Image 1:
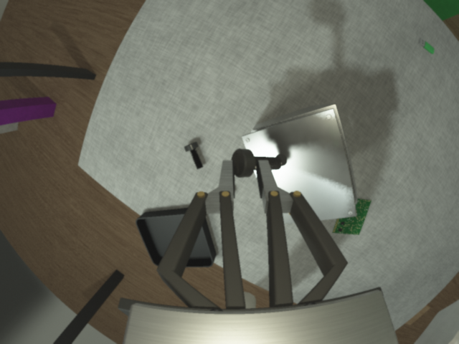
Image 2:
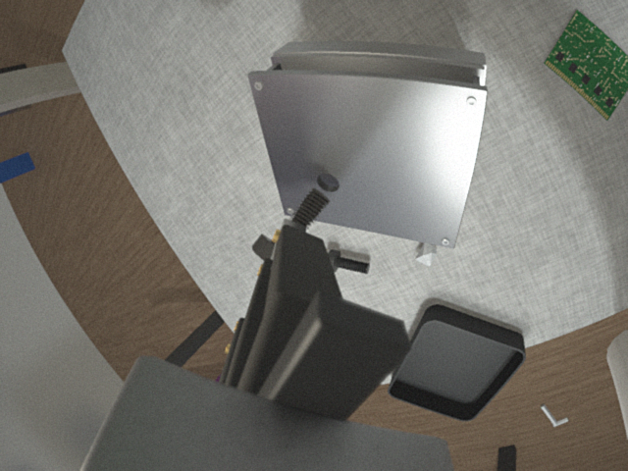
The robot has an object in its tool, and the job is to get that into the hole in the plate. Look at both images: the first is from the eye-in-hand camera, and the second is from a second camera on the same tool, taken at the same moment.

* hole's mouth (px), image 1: (281, 160)
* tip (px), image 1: (277, 163)
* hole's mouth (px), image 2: (328, 182)
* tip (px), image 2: (321, 194)
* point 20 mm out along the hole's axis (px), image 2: (313, 209)
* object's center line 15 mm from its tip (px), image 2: (302, 218)
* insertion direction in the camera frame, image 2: [0.37, -0.72, 0.58]
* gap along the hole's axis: 9.4 mm
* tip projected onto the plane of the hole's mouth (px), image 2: (327, 182)
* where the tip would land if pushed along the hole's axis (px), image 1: (281, 160)

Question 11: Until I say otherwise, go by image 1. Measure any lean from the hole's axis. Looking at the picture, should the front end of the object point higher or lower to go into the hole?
higher

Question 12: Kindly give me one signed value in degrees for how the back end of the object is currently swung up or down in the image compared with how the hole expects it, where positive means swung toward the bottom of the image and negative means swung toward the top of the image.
-11°

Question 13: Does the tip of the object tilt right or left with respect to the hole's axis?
right

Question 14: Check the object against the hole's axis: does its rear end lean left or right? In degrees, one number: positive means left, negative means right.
33
